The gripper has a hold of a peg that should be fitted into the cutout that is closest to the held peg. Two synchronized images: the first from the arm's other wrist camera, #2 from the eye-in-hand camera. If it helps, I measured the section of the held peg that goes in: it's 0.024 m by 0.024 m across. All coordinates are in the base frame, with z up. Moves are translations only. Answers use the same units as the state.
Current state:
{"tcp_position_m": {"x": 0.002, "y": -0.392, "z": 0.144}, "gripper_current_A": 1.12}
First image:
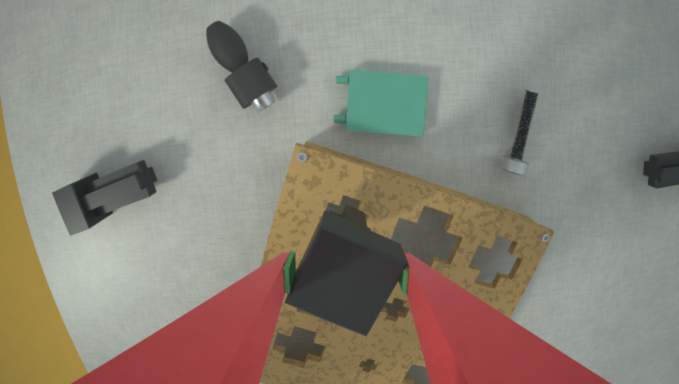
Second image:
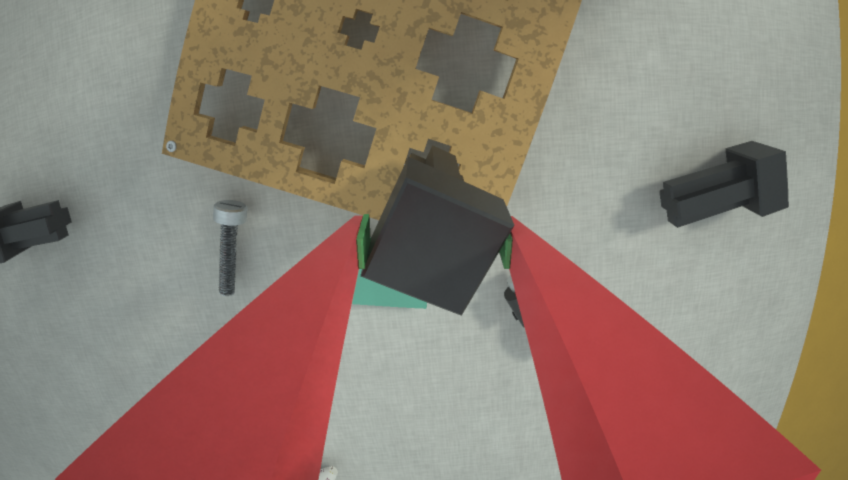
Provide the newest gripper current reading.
1.12 A
